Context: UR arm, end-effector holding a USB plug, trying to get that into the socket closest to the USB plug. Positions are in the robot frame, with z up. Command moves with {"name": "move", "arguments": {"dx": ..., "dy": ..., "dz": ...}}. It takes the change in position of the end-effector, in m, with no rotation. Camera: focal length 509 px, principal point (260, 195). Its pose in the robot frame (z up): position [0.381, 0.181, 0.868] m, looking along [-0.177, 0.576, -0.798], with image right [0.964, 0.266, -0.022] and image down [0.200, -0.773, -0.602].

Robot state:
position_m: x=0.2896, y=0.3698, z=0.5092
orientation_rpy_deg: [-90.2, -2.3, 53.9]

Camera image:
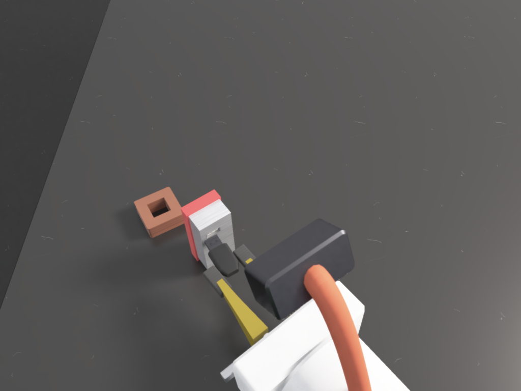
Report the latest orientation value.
[-90.2, -2.3, 53.9]
